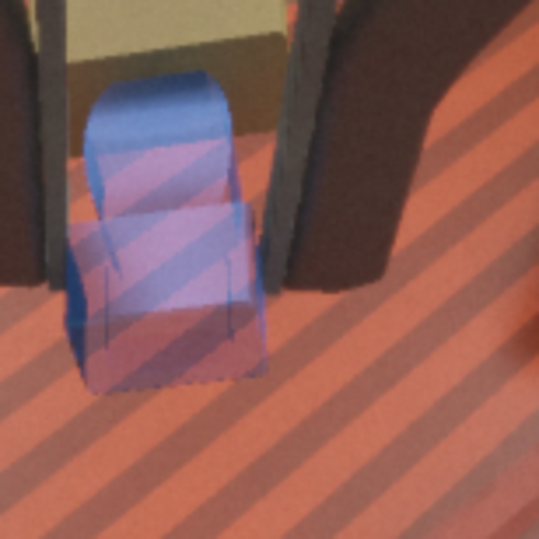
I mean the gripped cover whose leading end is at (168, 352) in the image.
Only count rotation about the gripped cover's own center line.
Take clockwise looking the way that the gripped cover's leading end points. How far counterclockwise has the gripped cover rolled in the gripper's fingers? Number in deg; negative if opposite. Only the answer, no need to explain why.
-12
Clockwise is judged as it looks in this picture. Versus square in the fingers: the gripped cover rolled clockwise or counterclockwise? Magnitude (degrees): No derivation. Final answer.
12° counterclockwise
